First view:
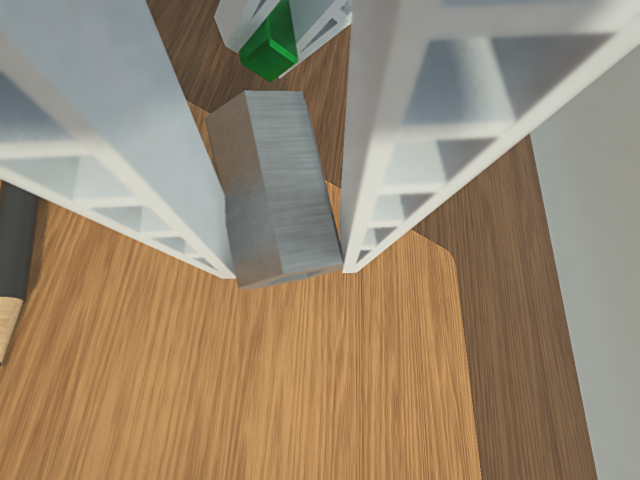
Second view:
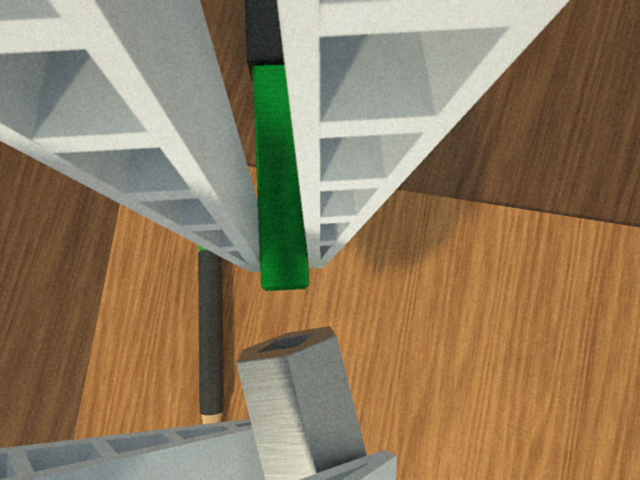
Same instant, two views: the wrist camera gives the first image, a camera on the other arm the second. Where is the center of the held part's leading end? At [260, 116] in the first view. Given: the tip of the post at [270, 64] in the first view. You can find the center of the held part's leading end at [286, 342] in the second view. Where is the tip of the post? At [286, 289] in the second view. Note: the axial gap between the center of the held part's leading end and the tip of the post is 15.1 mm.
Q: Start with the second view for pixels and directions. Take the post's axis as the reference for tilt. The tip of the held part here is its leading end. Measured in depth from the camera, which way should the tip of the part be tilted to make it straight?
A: Away from the camera

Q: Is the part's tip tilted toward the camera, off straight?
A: Yes.

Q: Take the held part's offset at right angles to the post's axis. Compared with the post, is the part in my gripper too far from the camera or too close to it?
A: It's too far from the camera.

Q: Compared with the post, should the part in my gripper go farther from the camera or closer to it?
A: It should go closer to the camera.

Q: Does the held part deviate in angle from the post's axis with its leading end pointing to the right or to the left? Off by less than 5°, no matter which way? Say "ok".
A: left

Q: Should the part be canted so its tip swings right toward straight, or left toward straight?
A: Right

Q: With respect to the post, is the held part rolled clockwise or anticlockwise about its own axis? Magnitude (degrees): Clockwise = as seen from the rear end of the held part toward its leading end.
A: 29° anticlockwise

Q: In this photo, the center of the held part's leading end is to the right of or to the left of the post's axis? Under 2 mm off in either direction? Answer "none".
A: none
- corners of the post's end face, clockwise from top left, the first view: [244, 66], [269, 44], [295, 63], [270, 82]
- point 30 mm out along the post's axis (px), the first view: [281, 152]
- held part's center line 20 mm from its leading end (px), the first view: [274, 181]
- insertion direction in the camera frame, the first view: [-0.14, -0.93, 0.35]
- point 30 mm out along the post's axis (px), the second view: [291, 402]
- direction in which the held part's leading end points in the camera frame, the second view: [-0.25, -0.97, 0.01]
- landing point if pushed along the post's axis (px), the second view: [284, 289]
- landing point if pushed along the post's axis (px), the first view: [255, 74]

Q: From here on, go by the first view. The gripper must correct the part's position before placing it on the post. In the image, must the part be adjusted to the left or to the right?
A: To the right

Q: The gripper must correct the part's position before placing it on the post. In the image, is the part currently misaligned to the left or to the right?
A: To the left
